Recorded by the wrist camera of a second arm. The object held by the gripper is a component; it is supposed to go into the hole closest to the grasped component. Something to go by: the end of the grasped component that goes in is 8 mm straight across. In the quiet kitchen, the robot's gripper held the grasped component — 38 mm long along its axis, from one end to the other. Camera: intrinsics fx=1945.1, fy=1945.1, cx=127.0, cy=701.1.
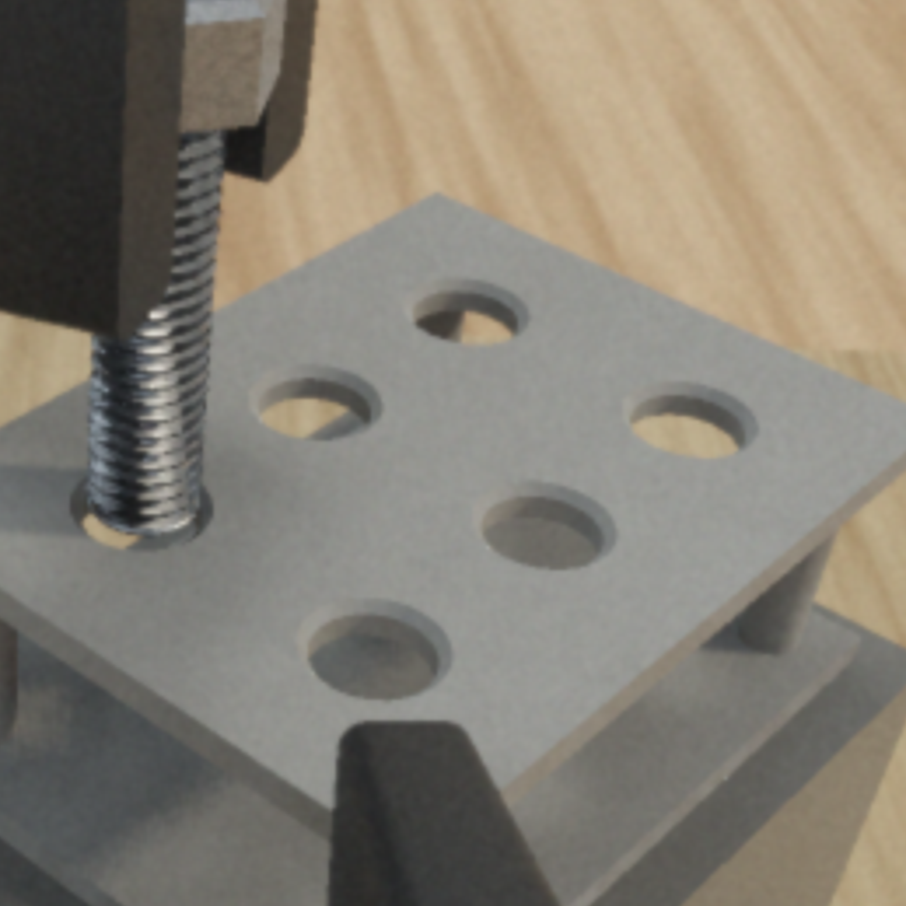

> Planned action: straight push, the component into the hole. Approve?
Yes. It's lined up and straight, so slide it straight in.
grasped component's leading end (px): (142, 504)
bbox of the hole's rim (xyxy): [80, 469, 202, 543]
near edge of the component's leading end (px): (141, 538)
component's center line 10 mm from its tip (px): (148, 381)
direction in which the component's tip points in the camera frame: [-0.03, 0.74, 0.68]
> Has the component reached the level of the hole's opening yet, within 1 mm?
yes
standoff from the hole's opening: 0.2 mm
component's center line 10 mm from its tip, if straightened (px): (148, 381)
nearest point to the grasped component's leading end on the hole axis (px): (141, 504)
